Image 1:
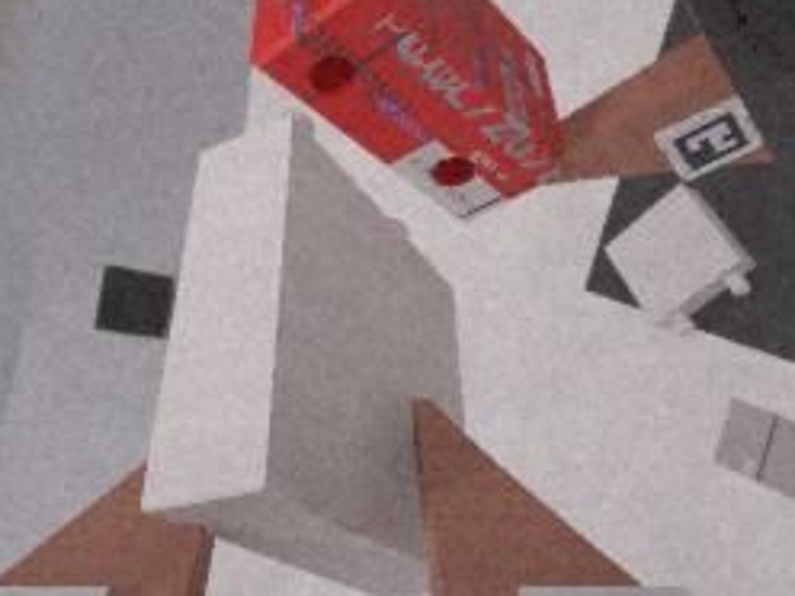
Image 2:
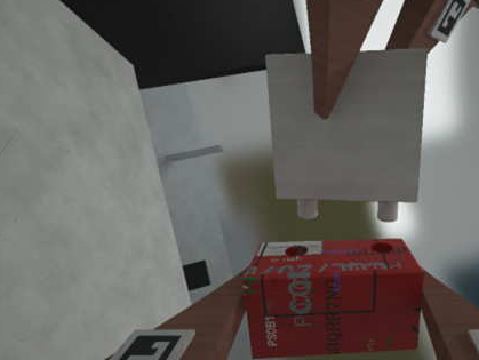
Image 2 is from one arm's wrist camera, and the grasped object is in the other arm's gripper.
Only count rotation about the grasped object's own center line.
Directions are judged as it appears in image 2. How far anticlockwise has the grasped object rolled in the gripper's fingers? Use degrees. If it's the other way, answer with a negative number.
+30.9
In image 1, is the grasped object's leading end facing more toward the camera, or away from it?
away
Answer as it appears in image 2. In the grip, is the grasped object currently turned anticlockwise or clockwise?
anticlockwise
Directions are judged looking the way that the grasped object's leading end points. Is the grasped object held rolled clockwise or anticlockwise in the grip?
anticlockwise
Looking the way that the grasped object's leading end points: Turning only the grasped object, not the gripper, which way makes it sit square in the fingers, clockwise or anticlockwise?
clockwise
